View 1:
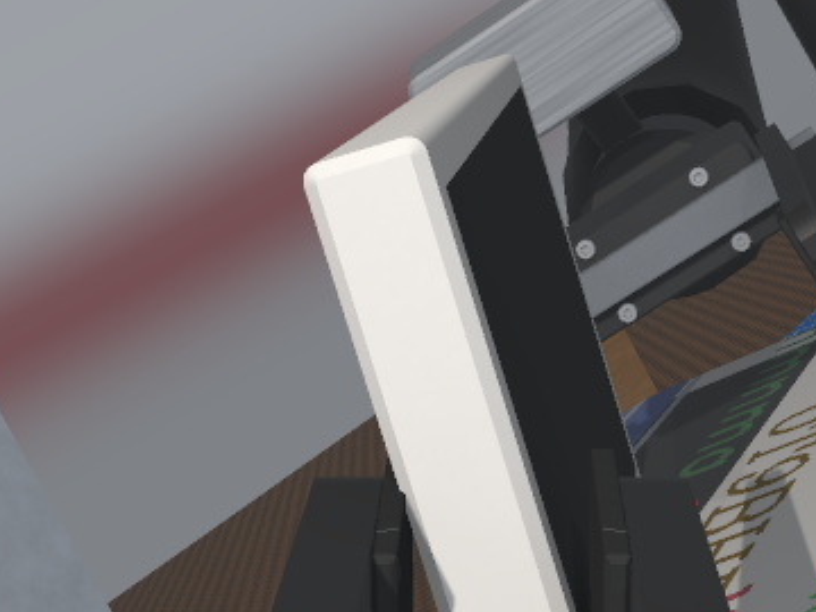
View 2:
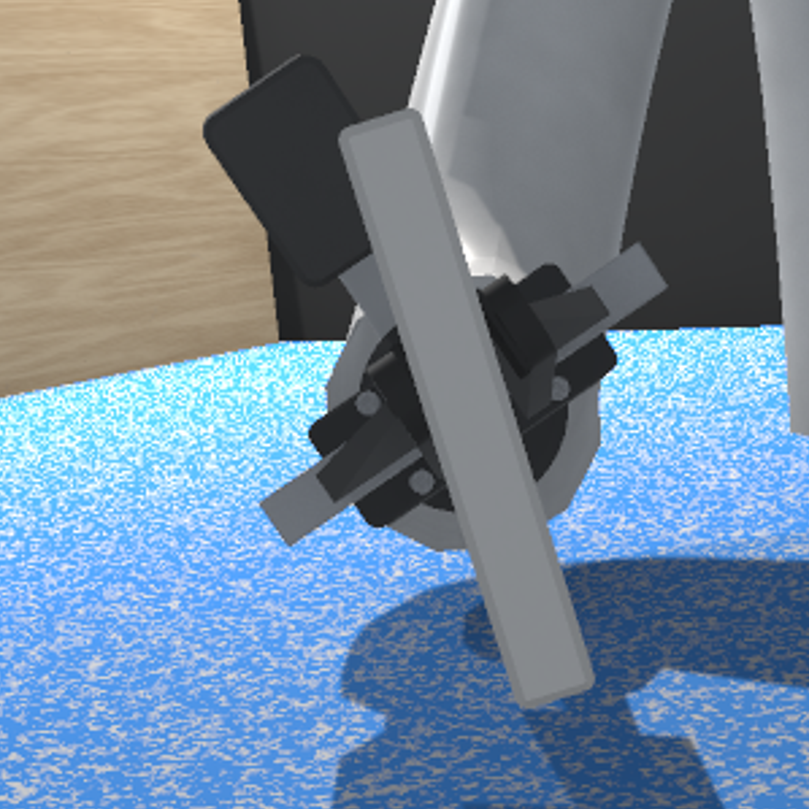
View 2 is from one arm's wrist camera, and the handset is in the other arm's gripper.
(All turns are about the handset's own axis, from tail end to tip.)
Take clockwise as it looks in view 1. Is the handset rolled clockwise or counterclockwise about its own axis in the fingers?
Counterclockwise

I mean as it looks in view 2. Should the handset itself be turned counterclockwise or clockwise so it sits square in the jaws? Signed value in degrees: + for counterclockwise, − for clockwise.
17
